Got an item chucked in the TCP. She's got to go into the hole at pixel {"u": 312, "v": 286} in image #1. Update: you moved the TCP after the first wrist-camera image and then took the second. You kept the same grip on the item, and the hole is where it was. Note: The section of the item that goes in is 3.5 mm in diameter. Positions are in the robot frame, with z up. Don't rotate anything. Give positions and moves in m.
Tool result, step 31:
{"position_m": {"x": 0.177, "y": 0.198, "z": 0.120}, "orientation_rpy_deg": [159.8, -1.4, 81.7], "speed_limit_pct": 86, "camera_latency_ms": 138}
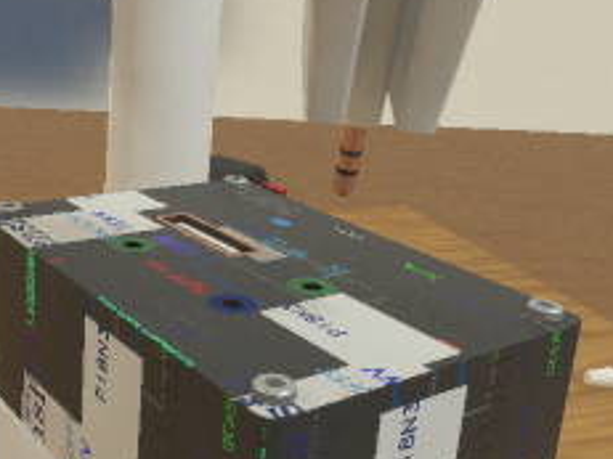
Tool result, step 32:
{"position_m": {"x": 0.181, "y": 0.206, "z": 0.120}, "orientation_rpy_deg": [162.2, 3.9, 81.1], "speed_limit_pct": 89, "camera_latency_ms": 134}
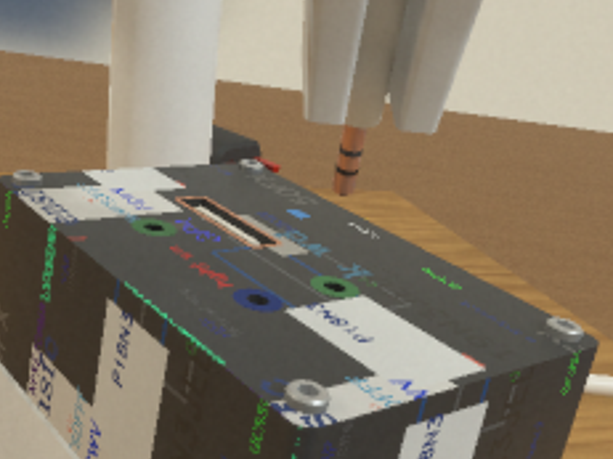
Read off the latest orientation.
[162.2, 3.9, 81.1]
